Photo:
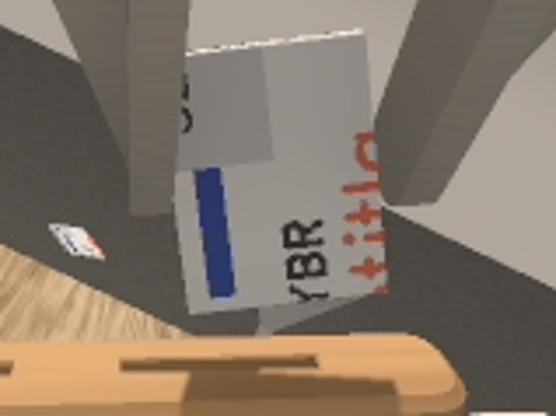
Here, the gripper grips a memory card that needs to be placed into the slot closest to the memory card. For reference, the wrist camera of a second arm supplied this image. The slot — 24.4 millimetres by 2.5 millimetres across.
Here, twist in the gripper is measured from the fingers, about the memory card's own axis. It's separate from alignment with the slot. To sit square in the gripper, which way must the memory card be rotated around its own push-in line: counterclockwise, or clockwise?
It must be rotated counterclockwise, by 5 degrees.
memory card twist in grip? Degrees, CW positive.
+5°
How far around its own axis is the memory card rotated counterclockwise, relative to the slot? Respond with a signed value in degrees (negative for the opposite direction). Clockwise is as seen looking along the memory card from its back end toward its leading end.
-4
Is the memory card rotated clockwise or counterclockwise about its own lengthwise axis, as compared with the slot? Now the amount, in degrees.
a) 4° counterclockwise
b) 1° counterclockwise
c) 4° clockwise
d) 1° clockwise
c
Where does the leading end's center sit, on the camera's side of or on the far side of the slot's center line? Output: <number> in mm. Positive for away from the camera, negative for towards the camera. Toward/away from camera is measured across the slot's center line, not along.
2.1
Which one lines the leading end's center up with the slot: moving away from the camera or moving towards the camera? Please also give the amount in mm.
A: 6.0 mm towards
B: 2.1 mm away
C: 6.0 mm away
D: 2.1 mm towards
D
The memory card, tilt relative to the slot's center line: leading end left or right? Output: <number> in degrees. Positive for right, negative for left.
9
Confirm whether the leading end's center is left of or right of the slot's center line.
Right
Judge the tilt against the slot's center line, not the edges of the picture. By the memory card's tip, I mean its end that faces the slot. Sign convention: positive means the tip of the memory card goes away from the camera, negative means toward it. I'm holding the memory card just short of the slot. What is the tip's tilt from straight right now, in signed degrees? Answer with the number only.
-2
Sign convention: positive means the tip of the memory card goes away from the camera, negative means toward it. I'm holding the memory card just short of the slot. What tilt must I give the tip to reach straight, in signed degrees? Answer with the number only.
2
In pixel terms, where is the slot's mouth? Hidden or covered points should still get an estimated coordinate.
(220, 363)
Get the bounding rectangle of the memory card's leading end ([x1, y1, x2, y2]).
[189, 285, 387, 315]
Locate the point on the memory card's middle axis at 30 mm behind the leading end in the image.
(260, 60)
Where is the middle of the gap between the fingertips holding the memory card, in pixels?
(272, 184)
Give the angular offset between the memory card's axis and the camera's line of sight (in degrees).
63°
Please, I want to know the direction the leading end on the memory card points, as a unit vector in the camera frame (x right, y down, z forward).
[0.13, 0.97, 0.20]
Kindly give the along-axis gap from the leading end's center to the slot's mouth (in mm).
8.1 mm
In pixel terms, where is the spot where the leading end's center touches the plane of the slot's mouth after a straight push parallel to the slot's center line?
(283, 358)
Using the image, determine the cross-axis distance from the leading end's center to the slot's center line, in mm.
8.0 mm
